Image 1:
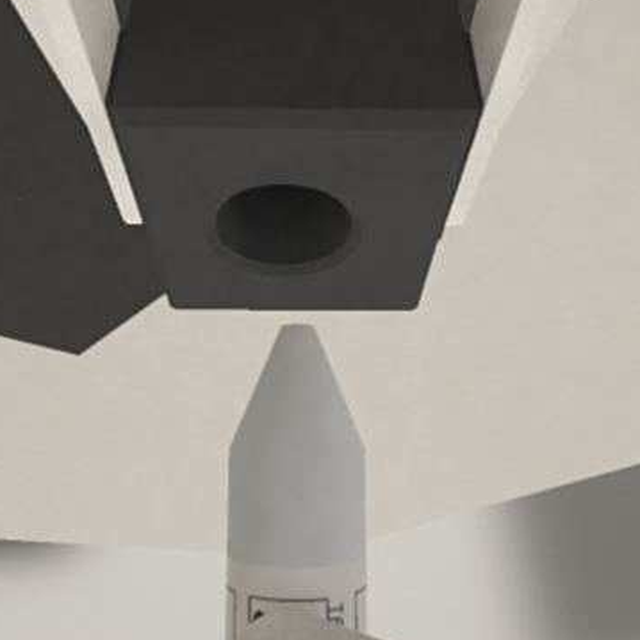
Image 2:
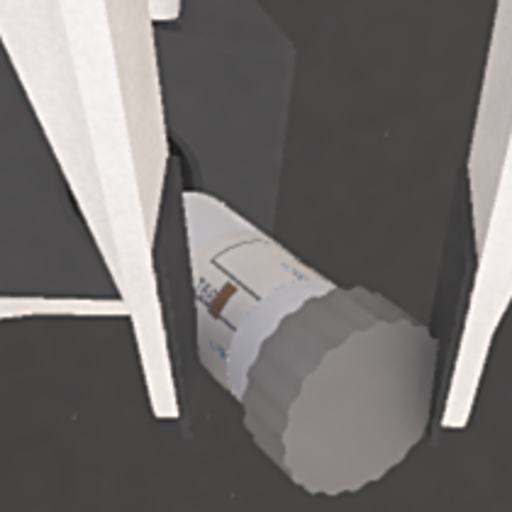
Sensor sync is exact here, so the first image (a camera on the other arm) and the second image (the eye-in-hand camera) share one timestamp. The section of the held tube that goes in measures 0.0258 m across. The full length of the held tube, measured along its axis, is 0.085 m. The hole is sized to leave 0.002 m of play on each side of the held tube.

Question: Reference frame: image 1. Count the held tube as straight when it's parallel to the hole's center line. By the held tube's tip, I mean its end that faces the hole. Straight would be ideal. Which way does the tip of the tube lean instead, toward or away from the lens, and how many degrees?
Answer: Toward the lens, 22°
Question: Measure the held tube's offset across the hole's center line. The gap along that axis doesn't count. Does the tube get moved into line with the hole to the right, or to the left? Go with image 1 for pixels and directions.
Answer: left
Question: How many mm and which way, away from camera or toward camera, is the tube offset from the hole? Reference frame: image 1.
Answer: 2 mm toward the camera.
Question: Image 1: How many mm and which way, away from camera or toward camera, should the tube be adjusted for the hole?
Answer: 2 mm away from the camera.
